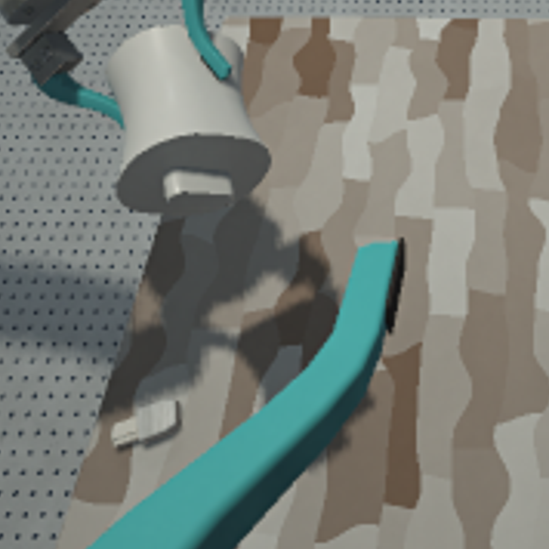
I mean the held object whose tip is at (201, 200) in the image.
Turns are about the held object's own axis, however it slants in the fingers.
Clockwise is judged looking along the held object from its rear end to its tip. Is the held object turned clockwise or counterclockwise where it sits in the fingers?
clockwise
